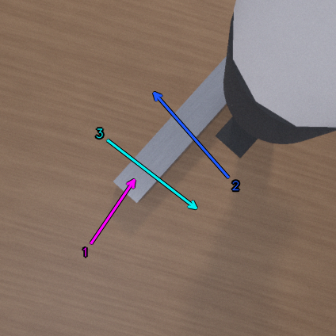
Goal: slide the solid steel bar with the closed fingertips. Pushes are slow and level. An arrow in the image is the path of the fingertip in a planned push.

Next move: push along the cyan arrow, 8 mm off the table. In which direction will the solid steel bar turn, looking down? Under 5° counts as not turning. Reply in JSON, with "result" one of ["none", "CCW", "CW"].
{"result": "CCW"}
